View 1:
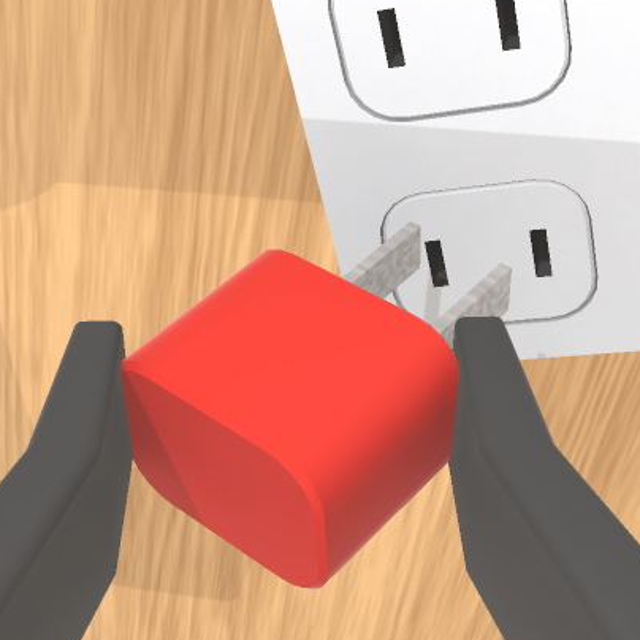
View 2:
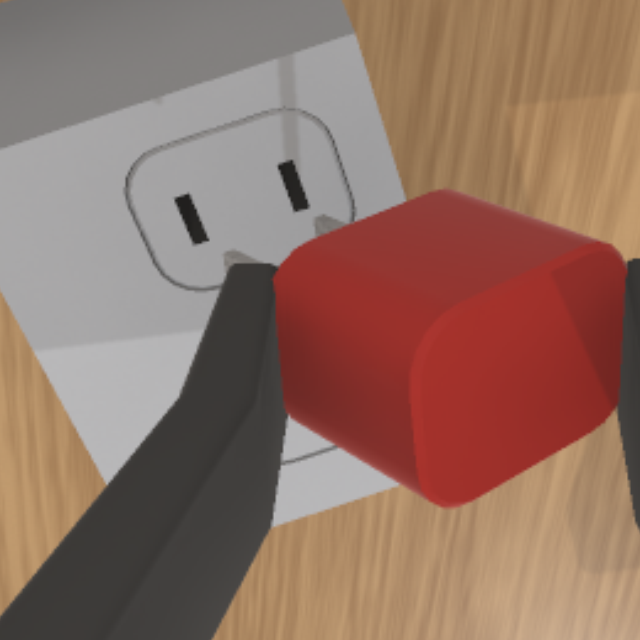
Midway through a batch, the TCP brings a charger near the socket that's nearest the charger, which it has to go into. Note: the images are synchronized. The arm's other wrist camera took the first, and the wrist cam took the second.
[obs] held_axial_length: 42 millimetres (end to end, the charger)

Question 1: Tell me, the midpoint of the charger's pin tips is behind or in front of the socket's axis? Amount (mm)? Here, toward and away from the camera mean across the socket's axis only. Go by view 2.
Behind, 3.9 mm

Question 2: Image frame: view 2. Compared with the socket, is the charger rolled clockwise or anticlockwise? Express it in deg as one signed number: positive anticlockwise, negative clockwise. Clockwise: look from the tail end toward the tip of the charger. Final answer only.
-13

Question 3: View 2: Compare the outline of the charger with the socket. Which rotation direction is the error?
Clockwise

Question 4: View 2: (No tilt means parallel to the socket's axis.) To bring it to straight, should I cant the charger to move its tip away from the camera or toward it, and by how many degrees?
Tip toward the camera, 6°

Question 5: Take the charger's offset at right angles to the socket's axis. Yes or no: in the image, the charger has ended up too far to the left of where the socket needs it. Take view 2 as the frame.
No

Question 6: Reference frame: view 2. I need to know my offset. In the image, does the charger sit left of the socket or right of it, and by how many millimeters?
Right of it, 2.7 mm

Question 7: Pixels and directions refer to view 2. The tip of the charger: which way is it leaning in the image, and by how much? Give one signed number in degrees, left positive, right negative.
31°

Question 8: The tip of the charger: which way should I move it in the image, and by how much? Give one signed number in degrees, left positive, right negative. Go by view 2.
-31°

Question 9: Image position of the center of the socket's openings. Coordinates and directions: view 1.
[488, 258]

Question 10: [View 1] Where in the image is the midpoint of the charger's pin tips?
[460, 263]

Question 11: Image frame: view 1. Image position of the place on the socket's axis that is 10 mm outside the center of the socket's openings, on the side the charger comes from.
[481, 305]

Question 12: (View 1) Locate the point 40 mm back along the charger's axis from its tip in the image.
[227, 467]

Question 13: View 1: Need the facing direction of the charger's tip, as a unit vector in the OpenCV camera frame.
[0.67, -0.58, 0.47]

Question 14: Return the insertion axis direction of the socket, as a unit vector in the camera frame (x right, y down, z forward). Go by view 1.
[0.21, -0.64, 0.74]

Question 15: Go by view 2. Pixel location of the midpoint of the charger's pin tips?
[276, 257]

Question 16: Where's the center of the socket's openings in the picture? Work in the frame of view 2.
[242, 203]

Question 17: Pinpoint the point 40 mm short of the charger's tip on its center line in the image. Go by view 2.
[518, 369]

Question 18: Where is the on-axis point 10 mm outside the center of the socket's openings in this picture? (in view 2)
[249, 244]

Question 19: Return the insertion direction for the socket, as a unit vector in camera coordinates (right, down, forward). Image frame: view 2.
[-0.19, -0.56, 0.81]

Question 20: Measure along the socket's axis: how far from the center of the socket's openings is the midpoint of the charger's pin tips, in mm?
7.2 mm

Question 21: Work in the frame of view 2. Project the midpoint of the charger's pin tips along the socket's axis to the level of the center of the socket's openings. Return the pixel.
[270, 227]

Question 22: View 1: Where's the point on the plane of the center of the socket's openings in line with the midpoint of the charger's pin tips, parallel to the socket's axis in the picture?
[466, 230]
